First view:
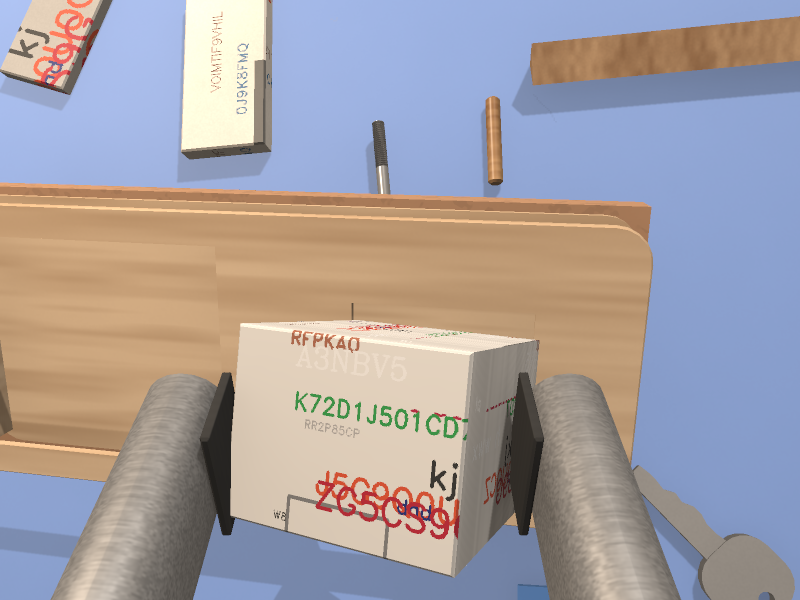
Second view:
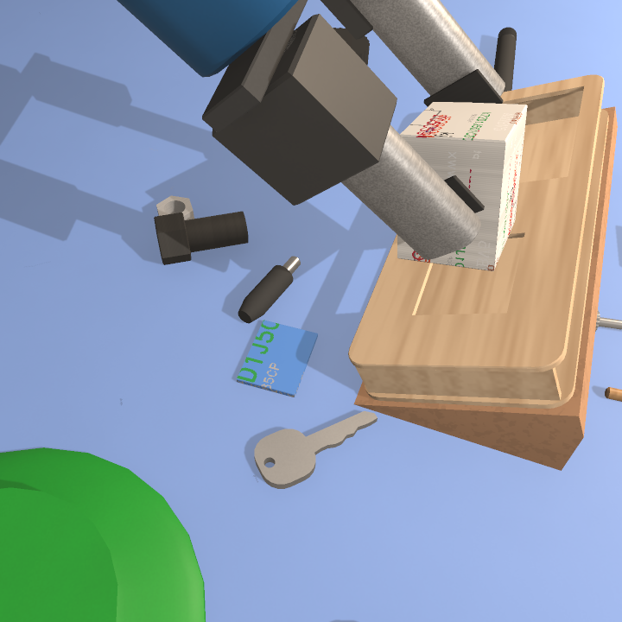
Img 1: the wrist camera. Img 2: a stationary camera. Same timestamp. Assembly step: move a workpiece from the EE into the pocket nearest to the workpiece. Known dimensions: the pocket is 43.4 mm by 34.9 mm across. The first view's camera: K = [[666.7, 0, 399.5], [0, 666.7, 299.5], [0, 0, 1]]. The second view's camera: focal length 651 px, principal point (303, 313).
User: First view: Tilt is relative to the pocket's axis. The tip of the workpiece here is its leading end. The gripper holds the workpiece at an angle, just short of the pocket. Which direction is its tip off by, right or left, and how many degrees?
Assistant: Right, 18 degrees
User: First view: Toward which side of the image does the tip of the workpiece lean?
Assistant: Right
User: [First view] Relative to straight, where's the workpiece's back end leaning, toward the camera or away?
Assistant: It's leaning toward the camera.
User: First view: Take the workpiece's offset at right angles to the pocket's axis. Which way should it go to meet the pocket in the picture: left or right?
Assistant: Left
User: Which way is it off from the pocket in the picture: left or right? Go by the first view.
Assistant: Right
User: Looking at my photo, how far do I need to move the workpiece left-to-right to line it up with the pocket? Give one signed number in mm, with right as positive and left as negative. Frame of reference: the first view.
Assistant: -1.5 mm
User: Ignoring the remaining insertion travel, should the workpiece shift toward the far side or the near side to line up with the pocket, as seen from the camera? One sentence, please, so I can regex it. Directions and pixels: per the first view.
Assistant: It should shift toward the far side.
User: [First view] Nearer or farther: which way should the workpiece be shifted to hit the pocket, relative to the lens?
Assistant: Farther
